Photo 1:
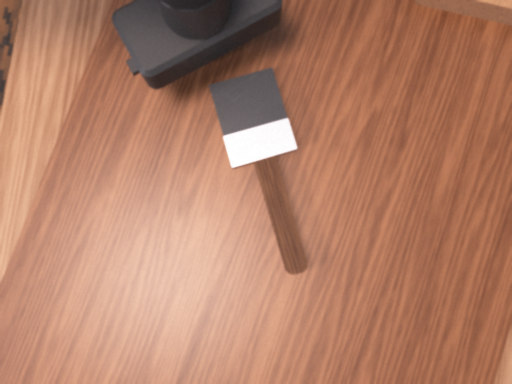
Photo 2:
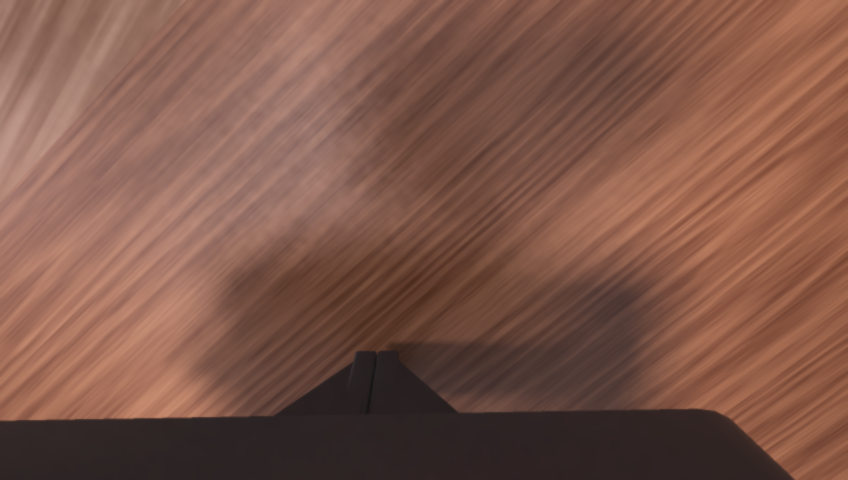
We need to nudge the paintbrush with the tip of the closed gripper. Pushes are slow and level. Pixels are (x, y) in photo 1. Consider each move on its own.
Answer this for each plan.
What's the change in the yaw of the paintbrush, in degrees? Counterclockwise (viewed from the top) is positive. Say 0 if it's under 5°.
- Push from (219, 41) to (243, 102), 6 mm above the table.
0
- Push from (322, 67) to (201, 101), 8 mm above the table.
40
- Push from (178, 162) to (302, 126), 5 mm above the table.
-39
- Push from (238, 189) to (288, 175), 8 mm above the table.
24
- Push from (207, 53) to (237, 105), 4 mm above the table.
0
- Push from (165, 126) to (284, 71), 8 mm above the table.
-40
